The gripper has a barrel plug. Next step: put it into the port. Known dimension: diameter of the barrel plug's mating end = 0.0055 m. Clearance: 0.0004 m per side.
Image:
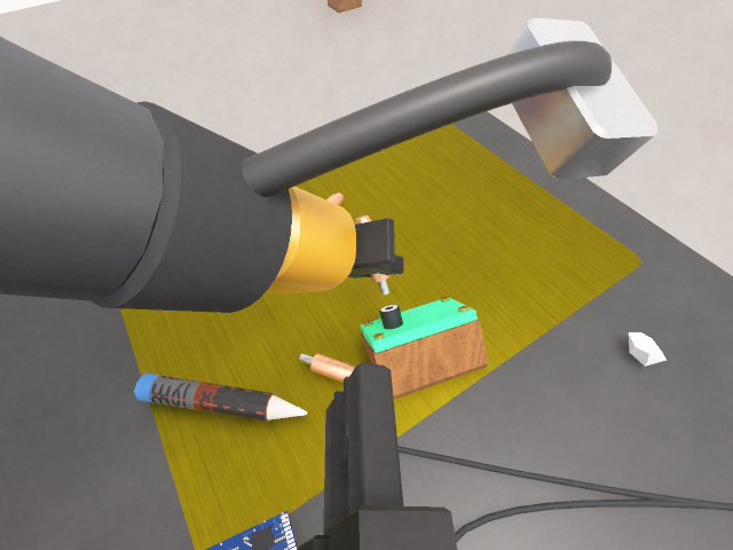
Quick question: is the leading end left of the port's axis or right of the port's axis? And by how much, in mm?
0 mm
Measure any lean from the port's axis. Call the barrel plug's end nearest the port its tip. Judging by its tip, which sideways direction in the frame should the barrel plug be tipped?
Left
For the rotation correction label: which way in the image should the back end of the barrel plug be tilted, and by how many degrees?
Right, 3°
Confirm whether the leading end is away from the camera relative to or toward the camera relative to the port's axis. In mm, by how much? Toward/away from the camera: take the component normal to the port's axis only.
Unclear from this view: somewhere between 7 mm toward and 4 mm away. I'd look again from closer, or from another side.
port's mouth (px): (389, 308)
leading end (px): (386, 293)
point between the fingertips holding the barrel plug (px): (378, 268)
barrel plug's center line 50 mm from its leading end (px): (362, 219)
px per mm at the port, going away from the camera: 0.5
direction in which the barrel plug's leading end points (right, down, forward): [0.30, 0.92, 0.26]
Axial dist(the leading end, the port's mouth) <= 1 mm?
no
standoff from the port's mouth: 10 mm
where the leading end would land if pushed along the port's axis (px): (389, 307)
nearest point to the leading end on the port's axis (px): (385, 294)
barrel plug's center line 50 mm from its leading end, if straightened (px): (367, 218)
